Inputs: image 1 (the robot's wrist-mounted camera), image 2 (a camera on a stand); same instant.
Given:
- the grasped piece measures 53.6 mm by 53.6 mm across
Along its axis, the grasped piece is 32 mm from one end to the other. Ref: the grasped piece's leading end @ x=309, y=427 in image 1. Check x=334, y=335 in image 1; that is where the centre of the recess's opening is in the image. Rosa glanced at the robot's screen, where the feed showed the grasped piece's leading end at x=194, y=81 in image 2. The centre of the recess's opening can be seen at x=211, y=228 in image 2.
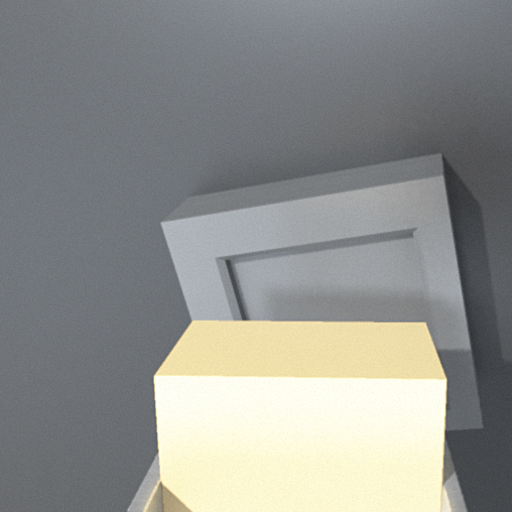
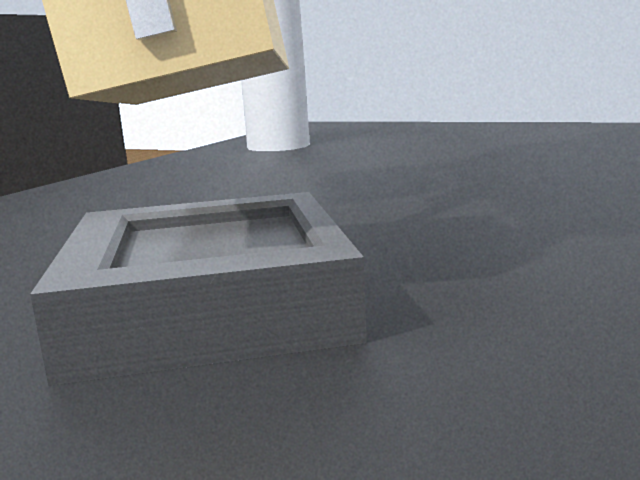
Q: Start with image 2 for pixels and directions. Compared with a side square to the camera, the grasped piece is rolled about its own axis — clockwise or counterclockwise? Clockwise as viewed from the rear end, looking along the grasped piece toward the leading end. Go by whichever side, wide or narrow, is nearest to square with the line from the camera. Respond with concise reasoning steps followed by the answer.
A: Across its leading end, its midline runs from x=107, y=102 to x=282, y=60
Square to the camera, that would run from x=102, y=101 to x=282, y=63
So it's rolled about 11° clockwise
So: clockwise
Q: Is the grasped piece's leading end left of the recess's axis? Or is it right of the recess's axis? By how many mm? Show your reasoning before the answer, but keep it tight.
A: Leading end at x=194, y=81, recess at x=211, y=228
Gap along the axis ≈ 44.8 mm
Pushed straight in, it lands at x=210, y=228
Its miss has a component of 1.5 px left
Scale that way ≈ 3.22 px/mm
Offset = 1.5 / 3.22 = 0.5 mm
So: 0.5 mm left
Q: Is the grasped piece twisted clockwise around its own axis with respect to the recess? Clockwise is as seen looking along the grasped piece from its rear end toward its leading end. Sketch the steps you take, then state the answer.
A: Across its leading end, its midline runs from x=107, y=102 to x=282, y=60
Matched to the recess, that would run from x=102, y=101 to x=282, y=63
So it's rolled about 11° clockwise
So: yes
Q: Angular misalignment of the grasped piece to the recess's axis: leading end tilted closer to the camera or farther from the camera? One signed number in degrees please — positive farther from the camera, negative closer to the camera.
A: -9
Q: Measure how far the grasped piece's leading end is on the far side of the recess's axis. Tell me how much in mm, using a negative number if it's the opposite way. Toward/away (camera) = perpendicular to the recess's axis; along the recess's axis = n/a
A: 0.0
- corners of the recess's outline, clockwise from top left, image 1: x=222, y=262, x=412, y=235, x=443, y=405, x=268, y=419
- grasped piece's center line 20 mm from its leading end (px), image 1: x=304, y=474
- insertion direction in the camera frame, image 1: [0.16, -0.37, 0.91]
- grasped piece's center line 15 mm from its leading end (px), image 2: x=181, y=30
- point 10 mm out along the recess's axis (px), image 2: x=208, y=197
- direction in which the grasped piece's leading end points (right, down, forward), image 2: [0.22, 0.96, 0.17]
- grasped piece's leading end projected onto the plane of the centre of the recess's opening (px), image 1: x=334, y=333
